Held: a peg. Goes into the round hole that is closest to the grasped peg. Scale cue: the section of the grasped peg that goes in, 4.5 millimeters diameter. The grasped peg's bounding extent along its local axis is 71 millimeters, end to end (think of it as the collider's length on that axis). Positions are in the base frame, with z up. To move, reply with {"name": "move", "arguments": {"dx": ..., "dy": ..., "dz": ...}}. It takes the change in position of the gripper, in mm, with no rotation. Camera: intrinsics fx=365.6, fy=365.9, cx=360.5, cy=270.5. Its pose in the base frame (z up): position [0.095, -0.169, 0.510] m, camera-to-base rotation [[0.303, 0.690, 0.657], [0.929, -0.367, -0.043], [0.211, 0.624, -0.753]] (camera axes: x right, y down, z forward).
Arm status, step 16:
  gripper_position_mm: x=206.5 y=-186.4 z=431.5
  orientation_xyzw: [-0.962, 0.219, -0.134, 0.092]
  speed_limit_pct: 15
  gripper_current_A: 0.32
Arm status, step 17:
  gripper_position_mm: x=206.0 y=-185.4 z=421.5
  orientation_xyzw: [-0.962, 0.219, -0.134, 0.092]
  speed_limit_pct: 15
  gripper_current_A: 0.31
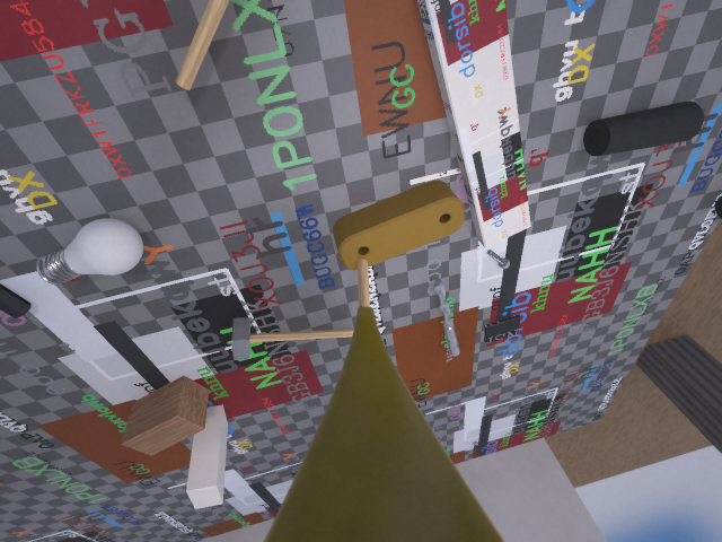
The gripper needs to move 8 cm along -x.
{"name": "move", "arguments": {"dx": -80.0, "dy": 0.0, "dz": 0.0}}

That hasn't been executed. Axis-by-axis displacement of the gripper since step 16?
x=-0.5 y=1.0 z=-10.0
